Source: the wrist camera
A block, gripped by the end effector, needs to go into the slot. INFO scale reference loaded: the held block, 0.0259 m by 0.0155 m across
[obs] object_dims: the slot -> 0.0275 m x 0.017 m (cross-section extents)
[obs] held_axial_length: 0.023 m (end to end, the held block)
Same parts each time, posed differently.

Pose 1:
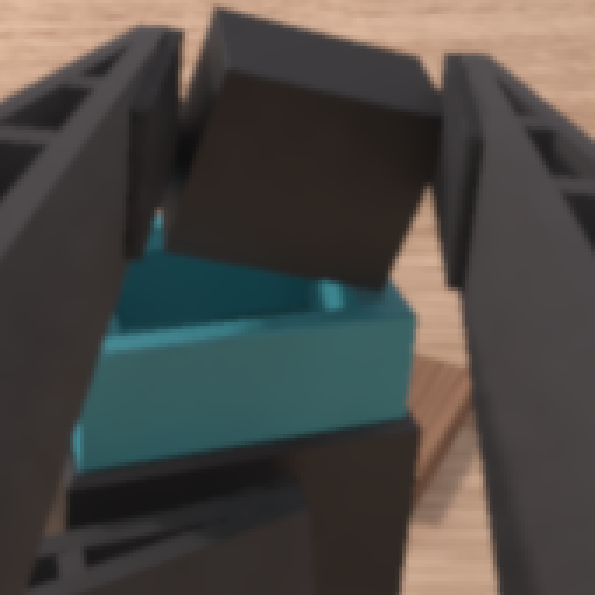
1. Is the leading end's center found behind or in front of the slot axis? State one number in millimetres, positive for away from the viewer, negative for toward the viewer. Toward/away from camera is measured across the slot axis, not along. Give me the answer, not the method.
1.2
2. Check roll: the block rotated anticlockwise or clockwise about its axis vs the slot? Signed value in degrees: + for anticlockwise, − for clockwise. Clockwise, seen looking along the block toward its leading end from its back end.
-8
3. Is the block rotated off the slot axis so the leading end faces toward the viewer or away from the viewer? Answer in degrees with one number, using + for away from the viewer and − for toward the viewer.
4
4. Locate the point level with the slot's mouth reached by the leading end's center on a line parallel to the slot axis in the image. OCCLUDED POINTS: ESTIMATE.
(264, 262)
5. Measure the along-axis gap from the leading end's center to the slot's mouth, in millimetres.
4.1

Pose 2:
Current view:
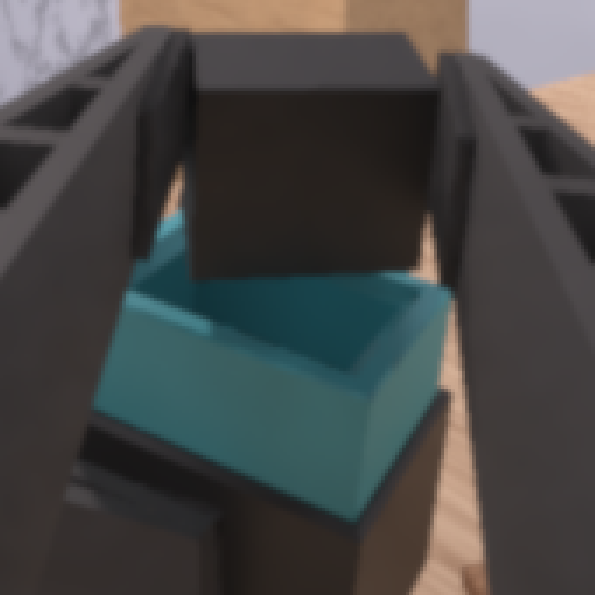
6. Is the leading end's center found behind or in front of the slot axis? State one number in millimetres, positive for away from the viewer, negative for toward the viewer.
3.5
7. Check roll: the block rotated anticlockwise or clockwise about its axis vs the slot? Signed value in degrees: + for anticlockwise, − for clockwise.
36
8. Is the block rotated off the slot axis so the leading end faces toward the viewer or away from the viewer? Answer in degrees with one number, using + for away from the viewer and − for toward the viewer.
7
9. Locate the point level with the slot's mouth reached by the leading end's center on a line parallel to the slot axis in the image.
(292, 272)
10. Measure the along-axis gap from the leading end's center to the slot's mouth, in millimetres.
4.4

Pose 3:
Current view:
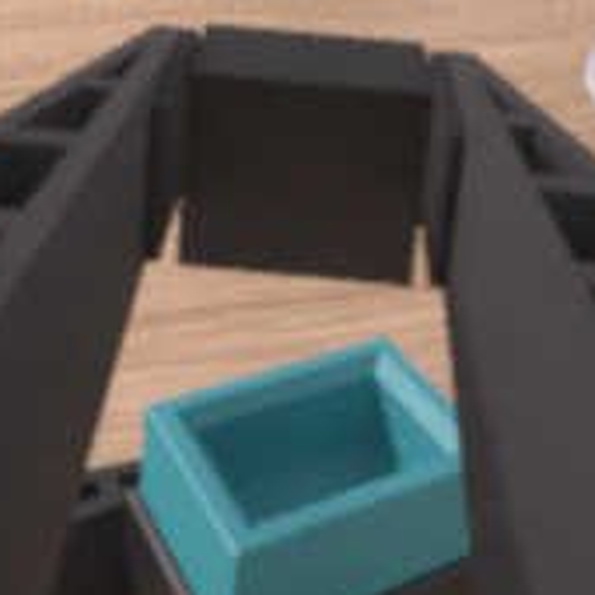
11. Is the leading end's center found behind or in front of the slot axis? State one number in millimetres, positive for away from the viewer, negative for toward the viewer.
-2.7
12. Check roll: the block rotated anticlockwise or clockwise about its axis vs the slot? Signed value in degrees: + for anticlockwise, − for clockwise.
-32
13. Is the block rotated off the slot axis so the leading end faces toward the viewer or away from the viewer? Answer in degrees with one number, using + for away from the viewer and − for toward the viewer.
0
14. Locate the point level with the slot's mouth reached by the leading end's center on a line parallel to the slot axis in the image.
(279, 439)
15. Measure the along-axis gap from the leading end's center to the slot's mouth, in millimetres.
27.2

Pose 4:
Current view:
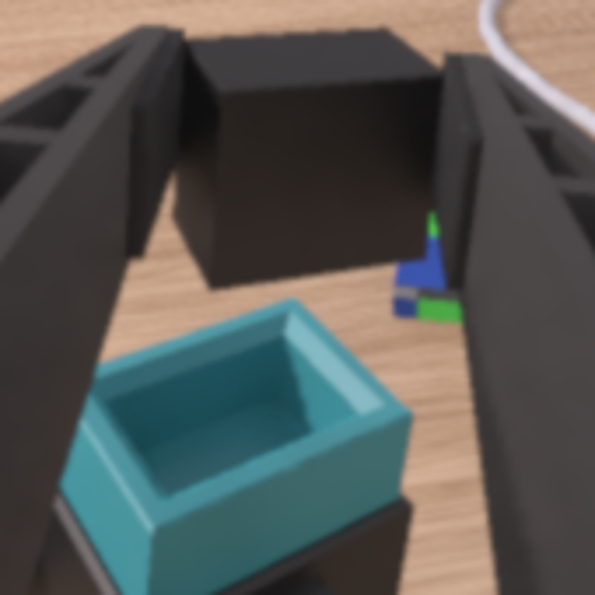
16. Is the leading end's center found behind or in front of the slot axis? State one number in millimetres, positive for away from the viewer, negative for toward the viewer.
-1.6
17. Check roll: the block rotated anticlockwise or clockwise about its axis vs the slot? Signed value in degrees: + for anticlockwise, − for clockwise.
-14
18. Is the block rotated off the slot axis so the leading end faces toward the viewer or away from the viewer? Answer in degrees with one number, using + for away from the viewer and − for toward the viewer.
-3
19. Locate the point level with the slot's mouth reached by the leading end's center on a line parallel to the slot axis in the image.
(275, 408)
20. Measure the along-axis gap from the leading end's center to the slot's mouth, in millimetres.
23.9

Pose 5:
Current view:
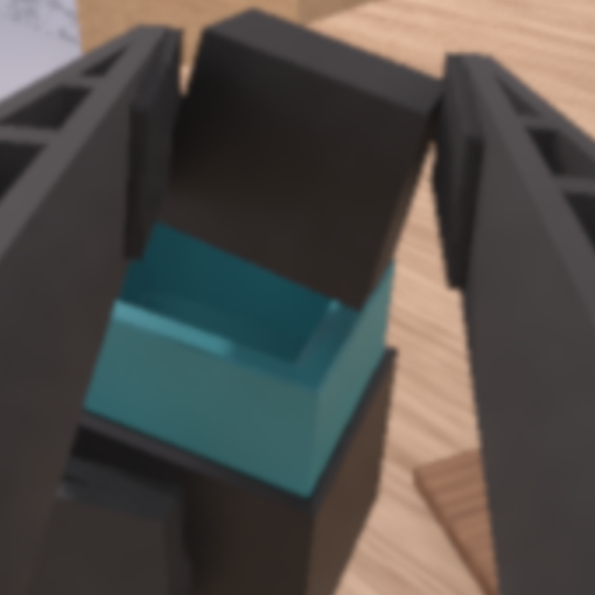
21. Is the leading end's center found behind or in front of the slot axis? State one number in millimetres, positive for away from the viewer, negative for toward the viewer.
-2.1
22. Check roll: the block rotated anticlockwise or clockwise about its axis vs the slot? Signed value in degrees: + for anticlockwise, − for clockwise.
3
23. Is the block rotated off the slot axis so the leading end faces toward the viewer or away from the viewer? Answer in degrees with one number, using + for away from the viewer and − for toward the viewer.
-8
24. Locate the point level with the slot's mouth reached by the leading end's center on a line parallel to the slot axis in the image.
(270, 285)
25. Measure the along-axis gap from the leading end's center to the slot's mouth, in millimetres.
6.1

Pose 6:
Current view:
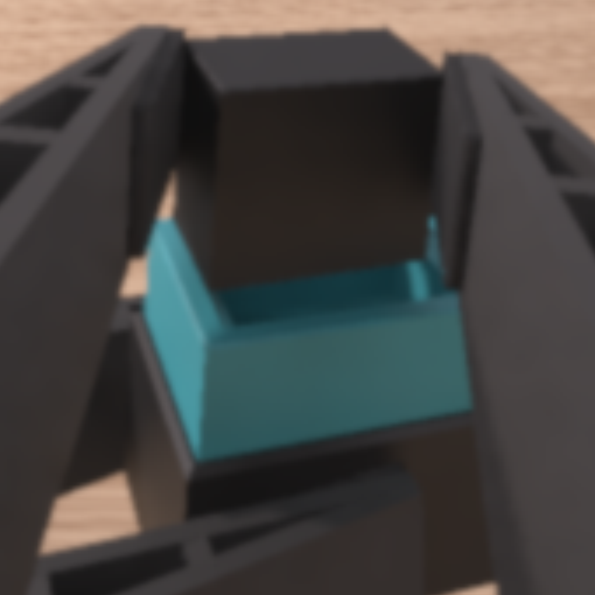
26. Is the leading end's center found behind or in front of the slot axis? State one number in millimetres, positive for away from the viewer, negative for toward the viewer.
-1.5
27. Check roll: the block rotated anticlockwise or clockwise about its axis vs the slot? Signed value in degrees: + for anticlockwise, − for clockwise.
1
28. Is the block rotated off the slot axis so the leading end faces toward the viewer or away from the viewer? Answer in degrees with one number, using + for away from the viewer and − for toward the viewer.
0
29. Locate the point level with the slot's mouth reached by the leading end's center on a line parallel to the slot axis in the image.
(295, 260)
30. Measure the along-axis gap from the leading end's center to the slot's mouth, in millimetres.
2.6

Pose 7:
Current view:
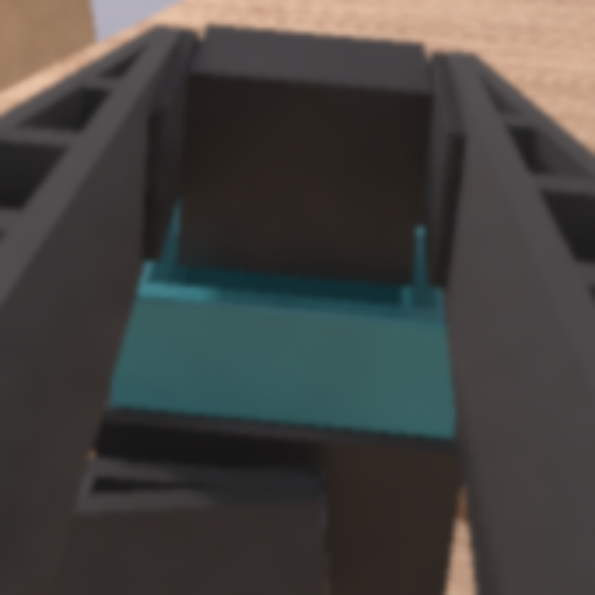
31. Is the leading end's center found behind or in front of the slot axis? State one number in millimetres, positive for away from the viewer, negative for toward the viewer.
0.0
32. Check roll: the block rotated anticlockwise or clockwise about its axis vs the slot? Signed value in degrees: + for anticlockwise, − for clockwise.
0
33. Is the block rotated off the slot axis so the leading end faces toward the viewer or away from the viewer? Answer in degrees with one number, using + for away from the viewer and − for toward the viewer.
0
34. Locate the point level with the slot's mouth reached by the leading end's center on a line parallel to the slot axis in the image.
(296, 245)
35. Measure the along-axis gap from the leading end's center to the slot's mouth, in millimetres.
0.5

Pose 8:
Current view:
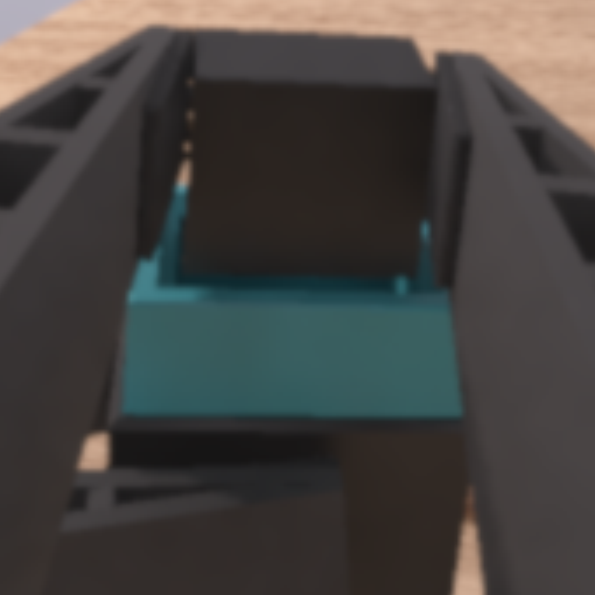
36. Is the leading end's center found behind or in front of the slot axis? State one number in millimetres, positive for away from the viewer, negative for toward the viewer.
-0.6
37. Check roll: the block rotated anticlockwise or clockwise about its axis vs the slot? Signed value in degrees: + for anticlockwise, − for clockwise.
0
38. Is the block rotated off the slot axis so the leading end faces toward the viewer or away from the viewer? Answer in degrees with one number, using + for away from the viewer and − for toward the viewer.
0
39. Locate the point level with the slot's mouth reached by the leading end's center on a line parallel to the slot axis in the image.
(295, 242)
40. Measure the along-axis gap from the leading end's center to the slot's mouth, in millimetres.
0.2
